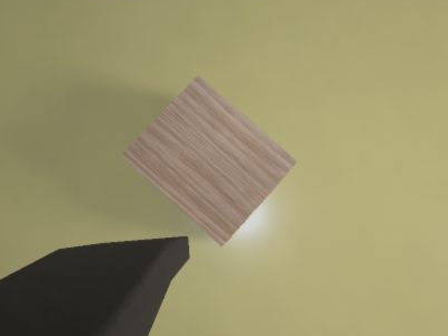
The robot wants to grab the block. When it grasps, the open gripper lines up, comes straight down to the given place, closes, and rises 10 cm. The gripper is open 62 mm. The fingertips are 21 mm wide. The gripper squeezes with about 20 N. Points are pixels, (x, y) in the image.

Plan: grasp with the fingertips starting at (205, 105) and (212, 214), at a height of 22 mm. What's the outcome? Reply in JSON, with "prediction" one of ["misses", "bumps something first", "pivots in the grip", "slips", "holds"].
{"prediction": "bumps something first"}
